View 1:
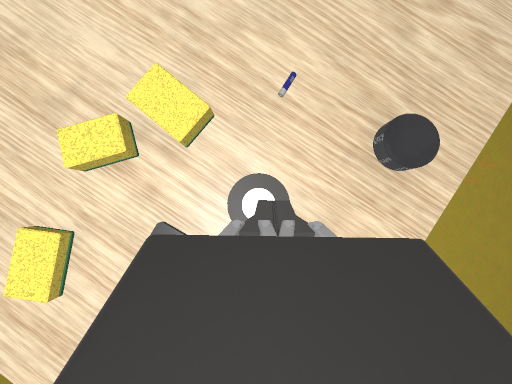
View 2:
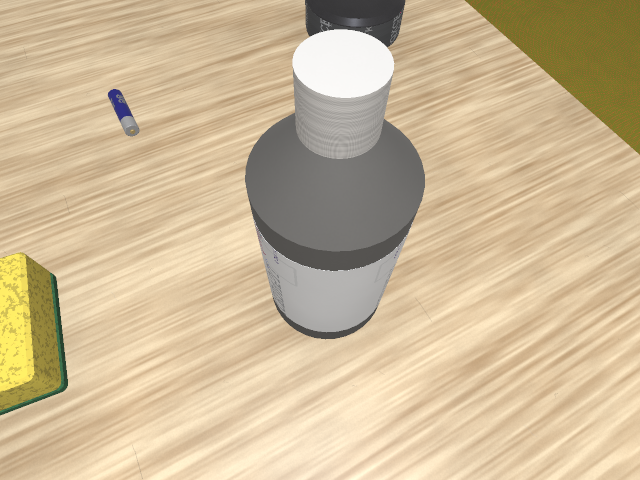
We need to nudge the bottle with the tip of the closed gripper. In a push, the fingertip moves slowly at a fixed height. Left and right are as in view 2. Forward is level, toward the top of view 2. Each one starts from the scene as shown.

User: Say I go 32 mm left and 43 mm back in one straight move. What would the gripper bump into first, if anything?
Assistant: Nothing

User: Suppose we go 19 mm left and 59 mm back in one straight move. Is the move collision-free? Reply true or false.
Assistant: true

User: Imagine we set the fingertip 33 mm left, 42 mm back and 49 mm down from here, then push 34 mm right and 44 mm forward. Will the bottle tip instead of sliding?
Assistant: Yes.
